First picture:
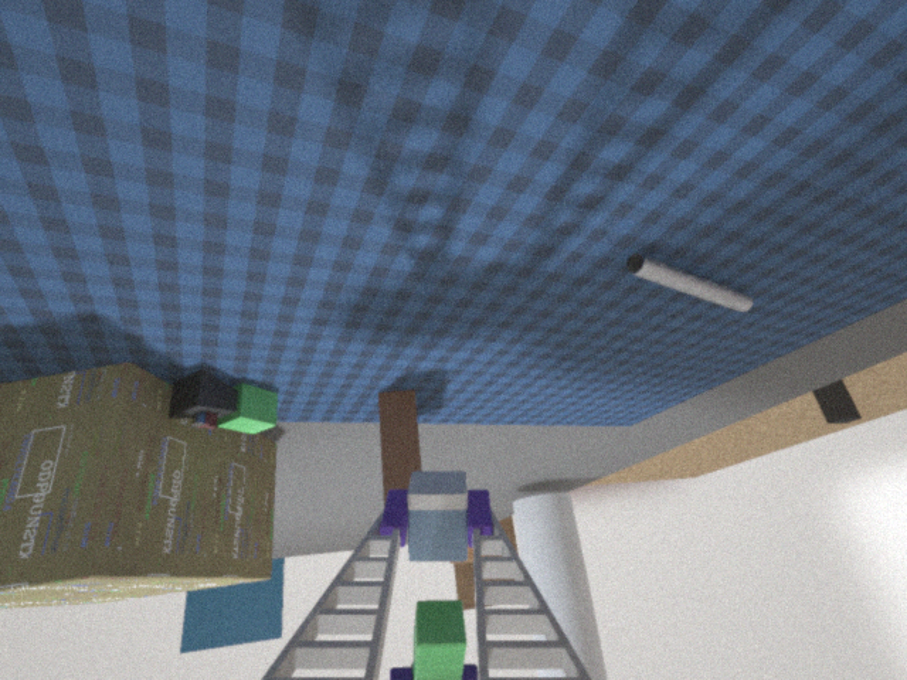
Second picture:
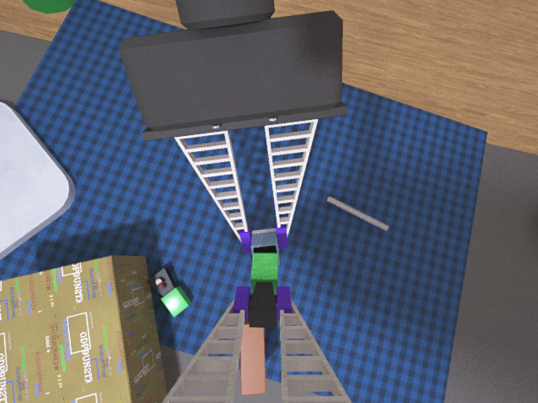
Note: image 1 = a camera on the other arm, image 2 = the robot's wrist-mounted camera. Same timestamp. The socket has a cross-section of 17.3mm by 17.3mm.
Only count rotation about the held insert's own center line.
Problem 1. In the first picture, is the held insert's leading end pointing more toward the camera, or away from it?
toward
